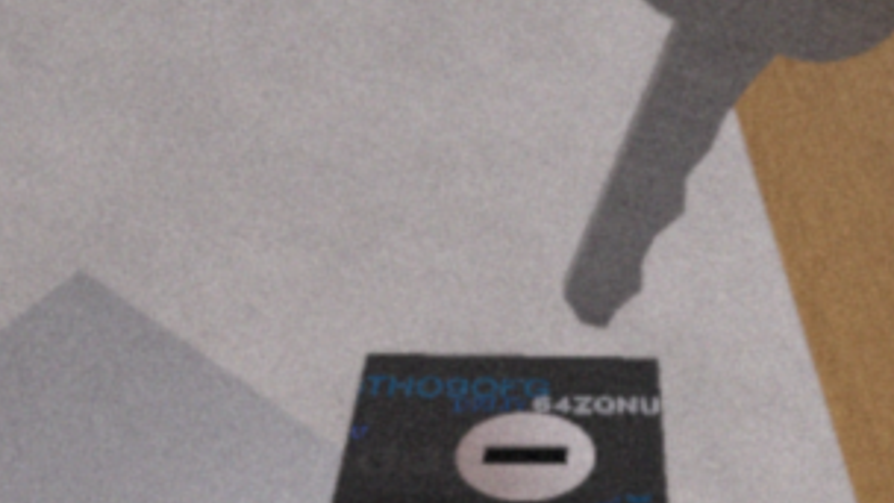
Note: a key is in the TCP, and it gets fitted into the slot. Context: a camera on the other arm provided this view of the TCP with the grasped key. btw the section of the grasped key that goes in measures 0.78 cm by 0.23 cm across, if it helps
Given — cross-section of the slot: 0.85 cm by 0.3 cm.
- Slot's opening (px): (525, 455)
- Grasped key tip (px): (594, 316)
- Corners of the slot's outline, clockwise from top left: (484, 445), (568, 446), (568, 465), (482, 464)
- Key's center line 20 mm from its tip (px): (668, 165)
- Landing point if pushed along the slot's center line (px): (593, 436)
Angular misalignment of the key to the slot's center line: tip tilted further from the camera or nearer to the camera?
Further
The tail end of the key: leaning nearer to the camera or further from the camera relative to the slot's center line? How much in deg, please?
20 degrees nearer
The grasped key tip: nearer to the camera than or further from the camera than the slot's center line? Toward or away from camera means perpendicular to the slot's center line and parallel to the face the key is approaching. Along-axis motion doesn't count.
Further
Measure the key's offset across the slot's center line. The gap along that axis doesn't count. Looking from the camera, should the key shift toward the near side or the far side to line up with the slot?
Near side
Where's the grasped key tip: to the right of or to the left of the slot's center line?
Right
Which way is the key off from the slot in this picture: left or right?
right
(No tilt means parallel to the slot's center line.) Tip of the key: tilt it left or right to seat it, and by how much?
Right by 16°
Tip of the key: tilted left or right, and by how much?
Left by 16°
